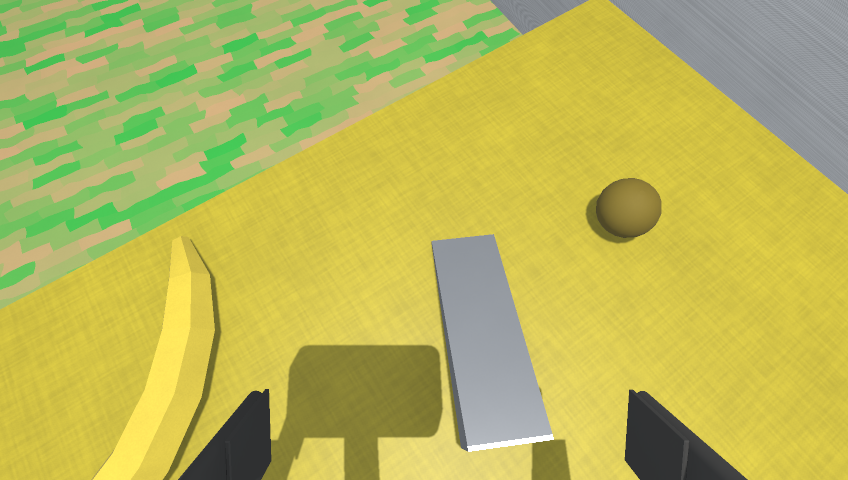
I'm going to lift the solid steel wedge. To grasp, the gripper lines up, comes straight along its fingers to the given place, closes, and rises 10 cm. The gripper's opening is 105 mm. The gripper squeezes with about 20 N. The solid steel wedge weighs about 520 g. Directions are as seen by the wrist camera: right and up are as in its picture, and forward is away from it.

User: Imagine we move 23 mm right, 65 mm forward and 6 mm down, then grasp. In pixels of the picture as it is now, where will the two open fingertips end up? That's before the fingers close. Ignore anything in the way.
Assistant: [375, 375] and [609, 375]

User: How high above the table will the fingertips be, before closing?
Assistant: 29 mm

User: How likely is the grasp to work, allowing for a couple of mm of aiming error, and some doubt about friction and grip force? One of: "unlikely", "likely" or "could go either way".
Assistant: could go either way
